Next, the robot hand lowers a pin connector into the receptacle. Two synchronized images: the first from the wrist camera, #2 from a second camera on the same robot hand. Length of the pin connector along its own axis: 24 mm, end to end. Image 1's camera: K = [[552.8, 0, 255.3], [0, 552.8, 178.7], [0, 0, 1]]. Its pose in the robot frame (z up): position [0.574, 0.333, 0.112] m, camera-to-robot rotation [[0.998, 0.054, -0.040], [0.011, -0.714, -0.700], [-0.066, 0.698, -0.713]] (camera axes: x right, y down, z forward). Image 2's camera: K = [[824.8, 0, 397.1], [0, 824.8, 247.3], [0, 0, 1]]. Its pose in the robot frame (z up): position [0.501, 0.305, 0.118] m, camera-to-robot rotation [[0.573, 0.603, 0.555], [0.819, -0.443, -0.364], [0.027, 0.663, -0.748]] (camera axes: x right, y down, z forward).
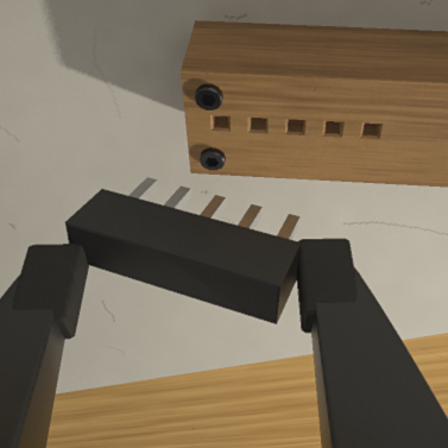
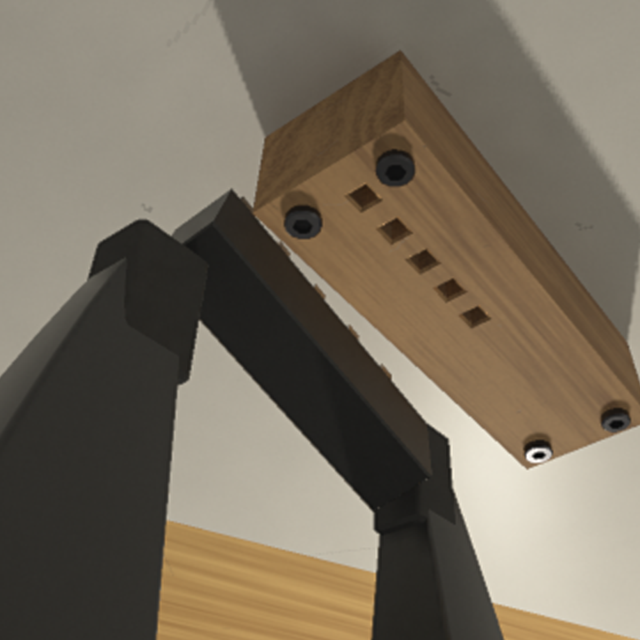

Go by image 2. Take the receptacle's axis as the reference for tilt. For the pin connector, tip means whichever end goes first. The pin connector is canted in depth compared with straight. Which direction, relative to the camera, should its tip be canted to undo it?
Toward the camera
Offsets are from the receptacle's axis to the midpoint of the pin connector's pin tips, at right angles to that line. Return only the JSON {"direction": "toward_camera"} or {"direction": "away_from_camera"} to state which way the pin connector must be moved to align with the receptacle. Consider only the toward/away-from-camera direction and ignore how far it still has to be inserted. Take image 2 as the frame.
{"direction": "away_from_camera"}
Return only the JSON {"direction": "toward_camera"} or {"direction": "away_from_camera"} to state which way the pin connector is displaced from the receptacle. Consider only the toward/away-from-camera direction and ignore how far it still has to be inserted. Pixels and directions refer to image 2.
{"direction": "toward_camera"}
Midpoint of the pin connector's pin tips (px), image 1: (220, 200)
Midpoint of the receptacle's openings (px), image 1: (295, 127)
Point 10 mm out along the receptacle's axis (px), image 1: (294, 158)
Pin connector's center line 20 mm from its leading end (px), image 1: (176, 259)
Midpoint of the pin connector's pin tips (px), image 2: (314, 293)
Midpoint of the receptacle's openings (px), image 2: (423, 261)
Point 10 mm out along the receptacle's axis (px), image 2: (426, 306)
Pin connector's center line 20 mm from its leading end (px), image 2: (301, 363)
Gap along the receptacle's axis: 13.6 mm
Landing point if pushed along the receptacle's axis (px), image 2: (318, 231)
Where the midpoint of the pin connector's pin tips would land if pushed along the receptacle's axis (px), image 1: (227, 157)
